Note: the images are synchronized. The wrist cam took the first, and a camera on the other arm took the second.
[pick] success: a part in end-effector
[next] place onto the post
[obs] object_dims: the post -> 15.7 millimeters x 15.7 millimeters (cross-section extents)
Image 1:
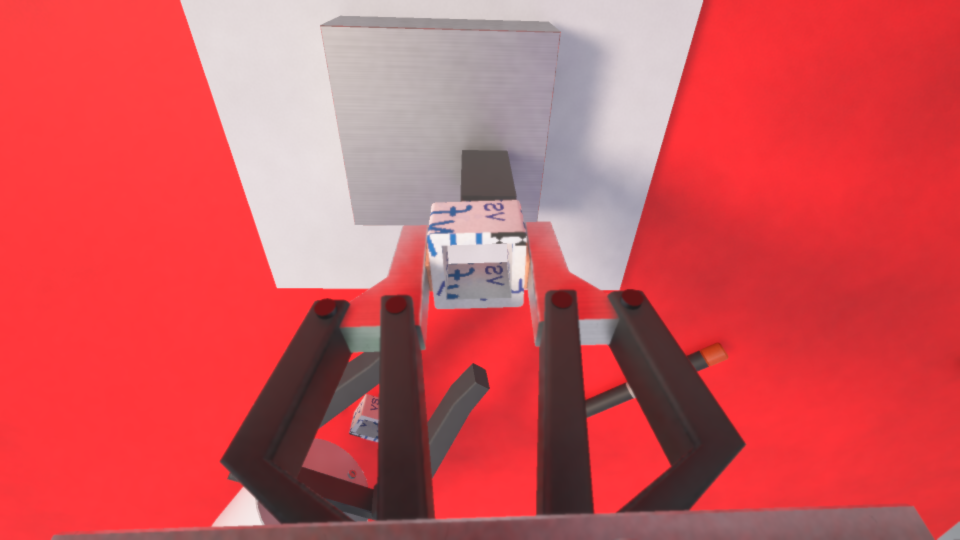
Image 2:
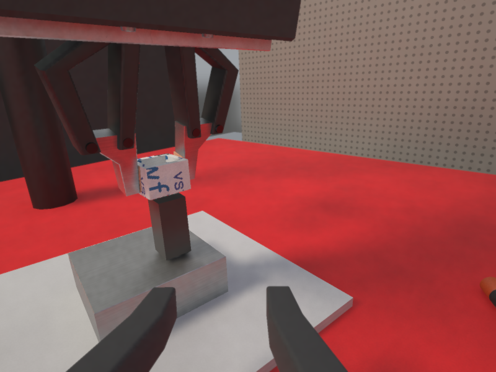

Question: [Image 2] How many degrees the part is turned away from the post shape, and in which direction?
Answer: 3° counterclockwise
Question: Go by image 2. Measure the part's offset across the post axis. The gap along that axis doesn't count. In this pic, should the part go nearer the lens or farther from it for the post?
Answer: Farther
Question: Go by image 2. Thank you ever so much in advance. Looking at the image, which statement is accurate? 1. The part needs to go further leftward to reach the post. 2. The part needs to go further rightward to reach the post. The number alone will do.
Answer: 2
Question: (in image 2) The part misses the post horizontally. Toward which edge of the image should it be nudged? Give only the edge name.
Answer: right
